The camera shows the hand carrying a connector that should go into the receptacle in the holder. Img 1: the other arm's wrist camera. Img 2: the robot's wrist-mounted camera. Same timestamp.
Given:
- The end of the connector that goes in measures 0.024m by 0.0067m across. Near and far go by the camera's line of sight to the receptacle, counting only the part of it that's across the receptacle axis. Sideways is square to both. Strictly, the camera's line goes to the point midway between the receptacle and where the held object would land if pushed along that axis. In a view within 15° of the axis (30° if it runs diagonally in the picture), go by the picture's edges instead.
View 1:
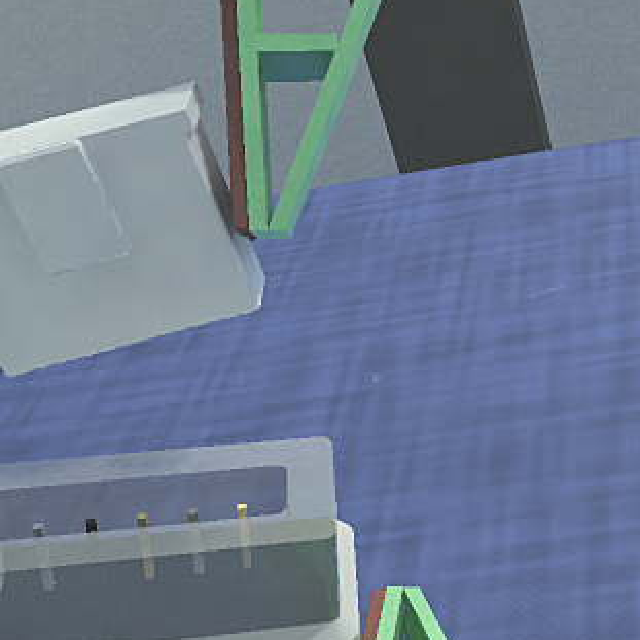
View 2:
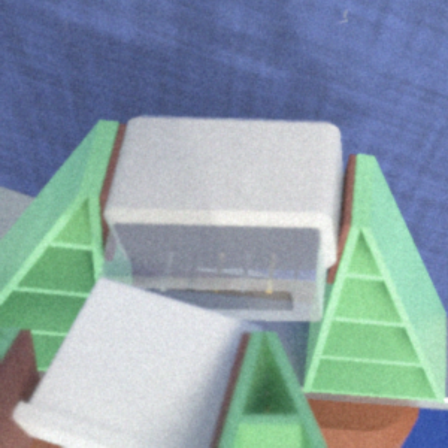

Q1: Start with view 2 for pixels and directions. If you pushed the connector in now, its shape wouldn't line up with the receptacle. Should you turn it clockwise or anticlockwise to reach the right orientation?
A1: Turn it anticlockwise.

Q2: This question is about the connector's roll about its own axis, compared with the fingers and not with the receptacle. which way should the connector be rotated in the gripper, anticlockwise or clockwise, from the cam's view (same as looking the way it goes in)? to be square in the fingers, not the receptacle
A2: anticlockwise

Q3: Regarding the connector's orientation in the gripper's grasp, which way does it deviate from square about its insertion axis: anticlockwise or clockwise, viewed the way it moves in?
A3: Clockwise

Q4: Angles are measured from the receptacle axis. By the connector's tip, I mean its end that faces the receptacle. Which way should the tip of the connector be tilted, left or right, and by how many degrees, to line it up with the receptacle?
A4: Left, 15.0 degrees

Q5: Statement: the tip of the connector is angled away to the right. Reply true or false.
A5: true

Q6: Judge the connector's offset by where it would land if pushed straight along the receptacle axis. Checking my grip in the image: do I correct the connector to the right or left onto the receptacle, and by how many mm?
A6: Right, 4 mm

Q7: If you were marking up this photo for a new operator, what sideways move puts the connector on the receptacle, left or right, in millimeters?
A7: Right, 4 mm

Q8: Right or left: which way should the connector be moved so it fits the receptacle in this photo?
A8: right

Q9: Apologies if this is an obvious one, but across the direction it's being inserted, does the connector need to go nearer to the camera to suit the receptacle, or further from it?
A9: further
